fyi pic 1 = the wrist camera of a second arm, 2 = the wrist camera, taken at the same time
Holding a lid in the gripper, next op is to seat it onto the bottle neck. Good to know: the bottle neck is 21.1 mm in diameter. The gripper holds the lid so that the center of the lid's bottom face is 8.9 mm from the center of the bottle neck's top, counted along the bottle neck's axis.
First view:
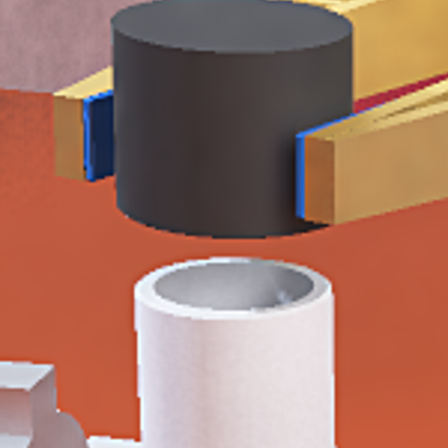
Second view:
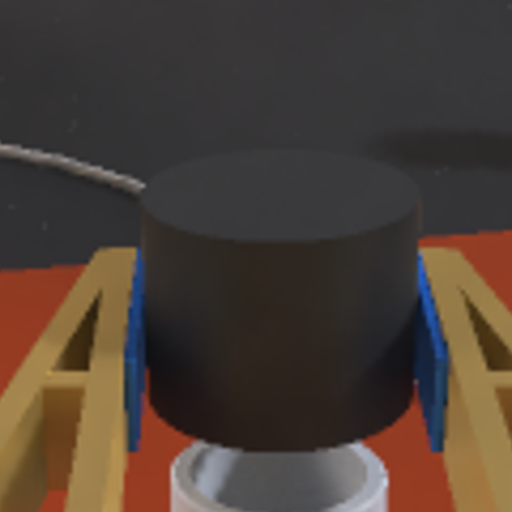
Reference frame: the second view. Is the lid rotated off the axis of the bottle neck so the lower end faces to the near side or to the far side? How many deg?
0°
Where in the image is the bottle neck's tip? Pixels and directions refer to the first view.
[234, 285]
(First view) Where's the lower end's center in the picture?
[235, 205]
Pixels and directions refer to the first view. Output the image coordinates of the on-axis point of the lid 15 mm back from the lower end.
[233, 68]
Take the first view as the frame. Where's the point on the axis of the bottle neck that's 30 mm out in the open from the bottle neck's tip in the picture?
[225, 13]
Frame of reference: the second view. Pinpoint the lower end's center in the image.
[280, 391]
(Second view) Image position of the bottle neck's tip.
[278, 470]
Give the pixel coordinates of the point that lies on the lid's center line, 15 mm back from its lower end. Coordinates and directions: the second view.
[279, 243]
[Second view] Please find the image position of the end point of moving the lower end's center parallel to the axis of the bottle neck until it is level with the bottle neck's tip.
[279, 474]
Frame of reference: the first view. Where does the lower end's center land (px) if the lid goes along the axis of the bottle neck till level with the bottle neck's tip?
[238, 283]
